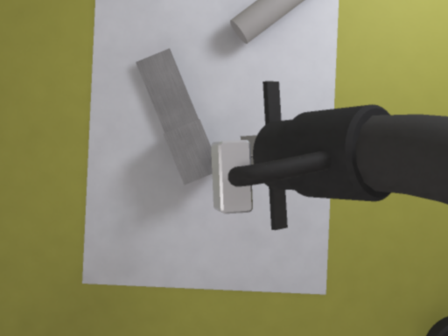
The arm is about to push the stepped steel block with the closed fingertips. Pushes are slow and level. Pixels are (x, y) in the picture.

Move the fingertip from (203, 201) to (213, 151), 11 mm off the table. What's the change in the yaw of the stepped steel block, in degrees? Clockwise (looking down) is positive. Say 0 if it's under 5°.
-17
